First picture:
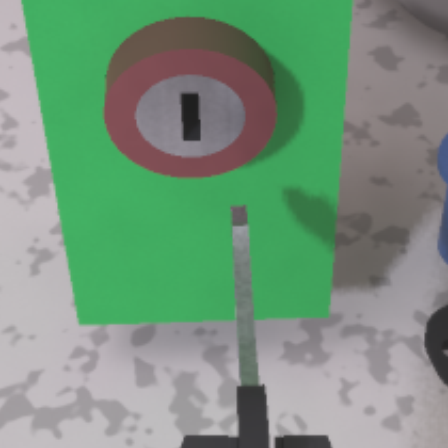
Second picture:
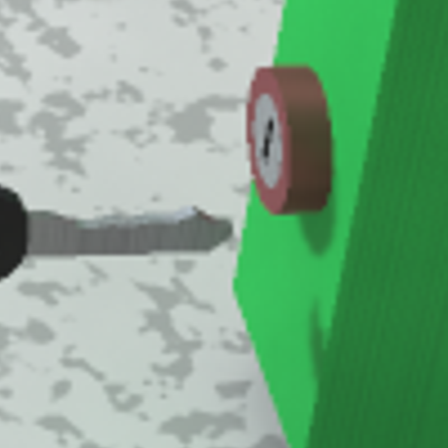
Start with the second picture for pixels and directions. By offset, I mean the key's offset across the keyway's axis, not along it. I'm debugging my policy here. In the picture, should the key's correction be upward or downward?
Upward

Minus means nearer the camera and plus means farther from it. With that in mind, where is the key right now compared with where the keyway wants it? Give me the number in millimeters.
+3.9 mm

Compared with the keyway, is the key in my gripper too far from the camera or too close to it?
It's too far from the camera.
